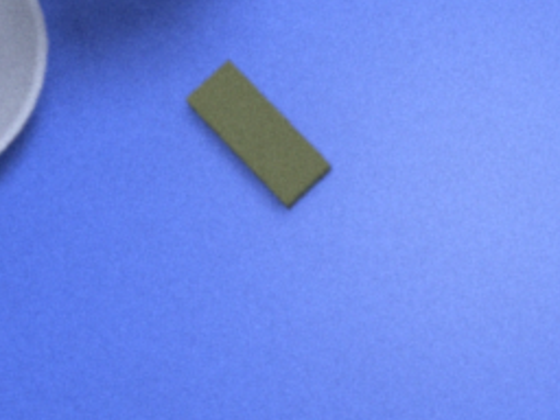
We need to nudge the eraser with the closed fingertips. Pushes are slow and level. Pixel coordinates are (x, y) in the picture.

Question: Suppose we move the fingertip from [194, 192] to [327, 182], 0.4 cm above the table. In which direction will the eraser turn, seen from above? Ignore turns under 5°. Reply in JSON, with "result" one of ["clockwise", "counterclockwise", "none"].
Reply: {"result": "counterclockwise"}

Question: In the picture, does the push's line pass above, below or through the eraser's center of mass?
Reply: Below it

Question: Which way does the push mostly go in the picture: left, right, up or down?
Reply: right
